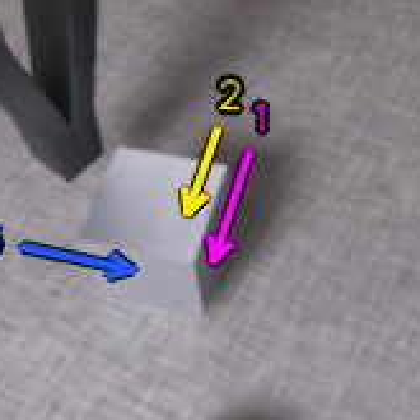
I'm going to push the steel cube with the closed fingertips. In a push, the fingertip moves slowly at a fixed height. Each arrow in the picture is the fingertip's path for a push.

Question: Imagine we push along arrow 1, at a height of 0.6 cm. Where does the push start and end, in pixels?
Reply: From [249, 152] to [213, 260]

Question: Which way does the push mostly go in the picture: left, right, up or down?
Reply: down

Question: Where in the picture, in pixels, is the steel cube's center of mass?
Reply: [162, 233]

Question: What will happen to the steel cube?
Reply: It slides, and turns clockwise by about 50° (seen from above).
